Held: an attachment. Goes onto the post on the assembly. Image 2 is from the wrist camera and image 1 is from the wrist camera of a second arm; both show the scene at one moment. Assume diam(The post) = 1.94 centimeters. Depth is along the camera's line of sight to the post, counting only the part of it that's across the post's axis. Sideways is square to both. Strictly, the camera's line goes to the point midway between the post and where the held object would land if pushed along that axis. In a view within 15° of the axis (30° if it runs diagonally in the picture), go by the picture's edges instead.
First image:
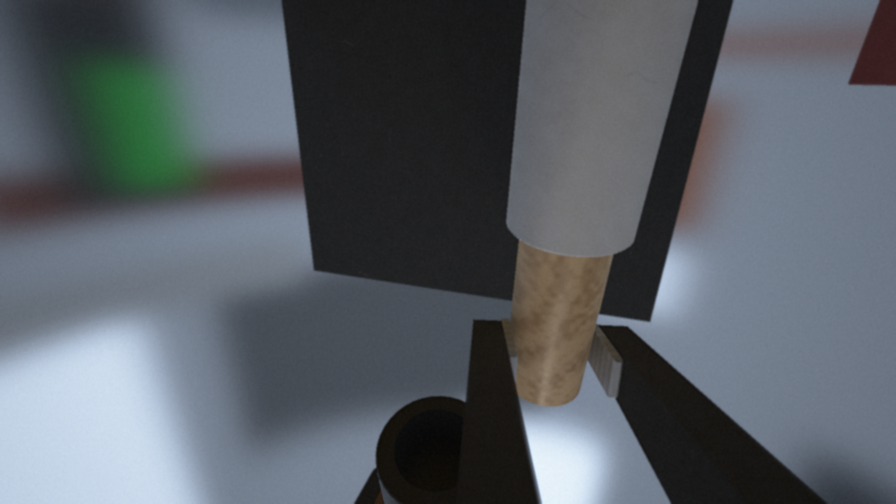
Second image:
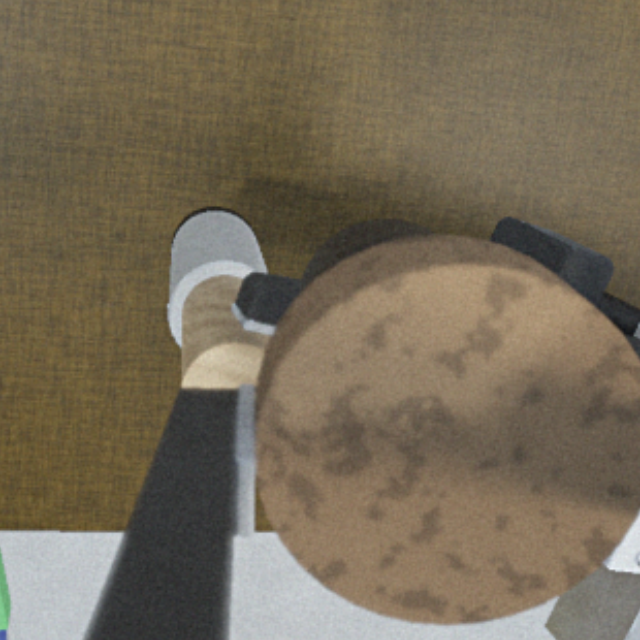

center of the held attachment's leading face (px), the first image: x=436, y=447
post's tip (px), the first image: x=542, y=376
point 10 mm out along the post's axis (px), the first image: x=537, y=402
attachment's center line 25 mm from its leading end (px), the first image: x=440, y=499
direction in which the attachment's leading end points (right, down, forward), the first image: [-0.02, -0.83, -0.55]
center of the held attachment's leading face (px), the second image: x=383, y=301
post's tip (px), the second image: x=234, y=393
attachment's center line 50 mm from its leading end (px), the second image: x=449, y=447
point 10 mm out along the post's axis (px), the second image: x=238, y=418
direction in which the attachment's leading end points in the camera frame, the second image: [0.04, -0.26, 0.96]
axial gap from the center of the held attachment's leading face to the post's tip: 7.1 mm
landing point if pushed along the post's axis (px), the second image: x=373, y=288
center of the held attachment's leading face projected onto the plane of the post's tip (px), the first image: x=436, y=426
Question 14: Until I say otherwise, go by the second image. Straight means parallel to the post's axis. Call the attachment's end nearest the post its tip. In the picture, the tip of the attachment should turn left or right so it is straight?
left
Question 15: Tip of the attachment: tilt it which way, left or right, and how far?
5° to the left
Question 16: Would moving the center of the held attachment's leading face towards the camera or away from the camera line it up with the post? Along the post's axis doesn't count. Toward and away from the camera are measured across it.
away
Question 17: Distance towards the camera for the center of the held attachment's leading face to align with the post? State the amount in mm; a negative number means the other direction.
-9.4
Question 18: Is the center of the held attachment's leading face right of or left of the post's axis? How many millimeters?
right, 29.7 mm
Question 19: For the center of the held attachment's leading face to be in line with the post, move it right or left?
left
